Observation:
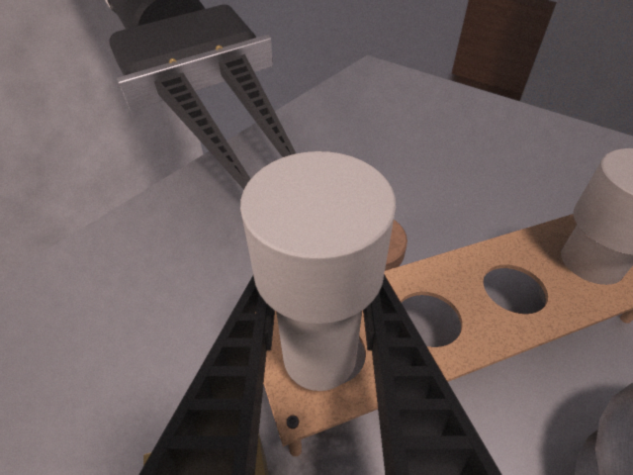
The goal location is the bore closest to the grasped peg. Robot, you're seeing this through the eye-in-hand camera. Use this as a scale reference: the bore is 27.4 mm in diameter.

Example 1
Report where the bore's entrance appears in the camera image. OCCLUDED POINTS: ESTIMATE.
(331, 351)

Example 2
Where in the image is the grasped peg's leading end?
(319, 355)

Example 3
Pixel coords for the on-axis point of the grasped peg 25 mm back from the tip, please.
(319, 319)

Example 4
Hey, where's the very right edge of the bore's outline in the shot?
(365, 352)

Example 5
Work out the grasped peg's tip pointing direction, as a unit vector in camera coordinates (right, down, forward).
[0.01, 0.67, 0.74]

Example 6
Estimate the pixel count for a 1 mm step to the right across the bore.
2.5

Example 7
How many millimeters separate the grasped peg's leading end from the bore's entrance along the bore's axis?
7 mm

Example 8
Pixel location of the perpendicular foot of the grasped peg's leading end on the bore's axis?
(331, 342)

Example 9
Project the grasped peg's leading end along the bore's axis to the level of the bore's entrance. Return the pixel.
(319, 364)

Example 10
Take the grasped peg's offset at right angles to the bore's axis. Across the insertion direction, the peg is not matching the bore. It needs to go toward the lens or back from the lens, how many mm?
Back from the lens, 6 mm.

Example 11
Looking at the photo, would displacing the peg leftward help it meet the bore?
No

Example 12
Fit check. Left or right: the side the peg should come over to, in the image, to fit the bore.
Right

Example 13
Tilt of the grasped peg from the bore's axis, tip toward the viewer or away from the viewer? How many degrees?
2° away

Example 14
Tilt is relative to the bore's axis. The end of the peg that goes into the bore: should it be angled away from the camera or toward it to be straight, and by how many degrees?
Toward the camera, 2°

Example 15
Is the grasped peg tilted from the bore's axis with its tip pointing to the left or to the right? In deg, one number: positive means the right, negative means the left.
+1
